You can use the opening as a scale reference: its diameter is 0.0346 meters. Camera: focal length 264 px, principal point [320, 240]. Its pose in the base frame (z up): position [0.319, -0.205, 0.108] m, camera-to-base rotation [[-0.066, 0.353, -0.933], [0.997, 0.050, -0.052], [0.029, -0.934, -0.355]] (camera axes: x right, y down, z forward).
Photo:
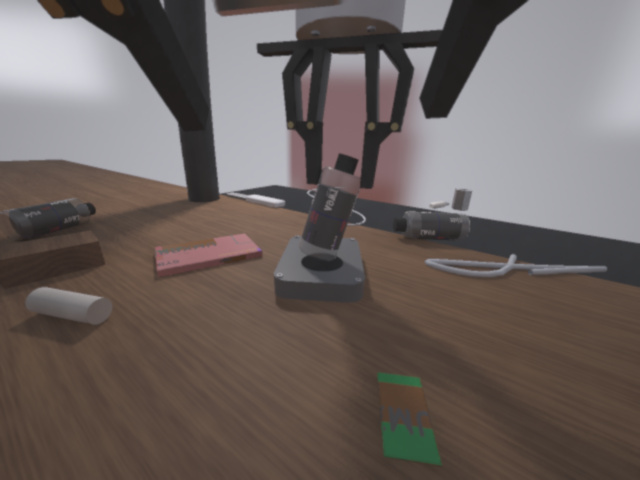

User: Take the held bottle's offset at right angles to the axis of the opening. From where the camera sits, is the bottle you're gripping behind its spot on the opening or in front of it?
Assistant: Behind
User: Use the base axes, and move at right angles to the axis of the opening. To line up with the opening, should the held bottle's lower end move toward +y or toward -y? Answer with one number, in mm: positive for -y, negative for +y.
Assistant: -5.2
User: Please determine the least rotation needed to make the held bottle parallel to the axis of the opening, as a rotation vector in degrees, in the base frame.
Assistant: [16, 7, 0]
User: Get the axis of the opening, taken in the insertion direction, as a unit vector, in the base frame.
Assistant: [0.00, 0.00, -1.00]
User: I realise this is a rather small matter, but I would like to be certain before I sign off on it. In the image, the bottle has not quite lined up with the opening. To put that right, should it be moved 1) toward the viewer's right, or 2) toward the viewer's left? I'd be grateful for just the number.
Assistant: 1
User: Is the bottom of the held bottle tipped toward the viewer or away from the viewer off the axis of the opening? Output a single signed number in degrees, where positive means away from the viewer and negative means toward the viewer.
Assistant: -6
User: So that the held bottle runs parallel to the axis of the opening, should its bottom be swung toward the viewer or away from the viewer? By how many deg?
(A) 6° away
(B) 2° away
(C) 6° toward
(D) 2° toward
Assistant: A
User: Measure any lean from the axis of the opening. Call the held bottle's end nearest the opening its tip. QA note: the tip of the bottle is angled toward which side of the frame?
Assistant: Left
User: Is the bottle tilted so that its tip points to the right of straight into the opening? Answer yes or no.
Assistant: no
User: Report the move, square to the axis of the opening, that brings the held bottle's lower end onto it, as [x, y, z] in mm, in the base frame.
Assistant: [6.5, 5.2, 0.0]
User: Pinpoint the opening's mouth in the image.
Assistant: [322, 261]
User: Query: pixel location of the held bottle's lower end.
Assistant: [316, 253]
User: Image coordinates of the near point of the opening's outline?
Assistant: [322, 271]
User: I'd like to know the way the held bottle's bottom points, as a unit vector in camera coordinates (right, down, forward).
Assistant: [-0.31, 0.92, 0.25]
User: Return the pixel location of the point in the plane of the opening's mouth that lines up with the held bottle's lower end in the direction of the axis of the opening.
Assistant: [316, 258]
